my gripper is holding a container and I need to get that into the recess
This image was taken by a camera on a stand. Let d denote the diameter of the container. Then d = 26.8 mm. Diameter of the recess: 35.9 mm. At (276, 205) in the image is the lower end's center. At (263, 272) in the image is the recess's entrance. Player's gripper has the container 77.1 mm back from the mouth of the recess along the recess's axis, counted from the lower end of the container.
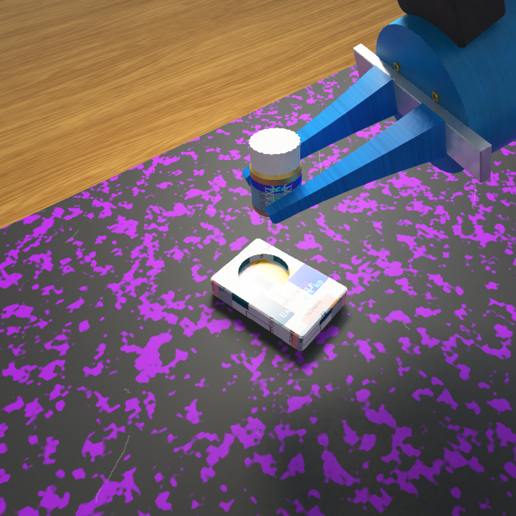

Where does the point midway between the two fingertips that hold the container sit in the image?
(256, 197)
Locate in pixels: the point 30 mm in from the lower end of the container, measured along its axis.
(275, 157)
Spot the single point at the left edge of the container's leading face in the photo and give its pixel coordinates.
(256, 206)
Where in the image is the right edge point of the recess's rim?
(289, 272)
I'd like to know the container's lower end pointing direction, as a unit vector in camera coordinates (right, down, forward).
[0.05, 0.73, 0.68]
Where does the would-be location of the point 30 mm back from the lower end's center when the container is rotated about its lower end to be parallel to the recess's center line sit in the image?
(277, 160)
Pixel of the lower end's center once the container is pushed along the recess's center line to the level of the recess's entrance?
(276, 294)
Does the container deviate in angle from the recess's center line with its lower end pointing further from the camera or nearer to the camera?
Nearer
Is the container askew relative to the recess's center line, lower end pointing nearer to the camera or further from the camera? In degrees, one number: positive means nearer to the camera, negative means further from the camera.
4
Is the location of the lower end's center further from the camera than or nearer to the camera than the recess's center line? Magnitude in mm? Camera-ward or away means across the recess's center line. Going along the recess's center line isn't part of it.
Nearer, 19.9 mm
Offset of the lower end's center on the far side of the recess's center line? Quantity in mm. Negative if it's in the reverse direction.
-19.9
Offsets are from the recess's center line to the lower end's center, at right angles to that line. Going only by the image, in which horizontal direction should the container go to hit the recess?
Leftward
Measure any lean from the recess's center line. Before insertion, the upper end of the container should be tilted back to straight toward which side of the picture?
Right
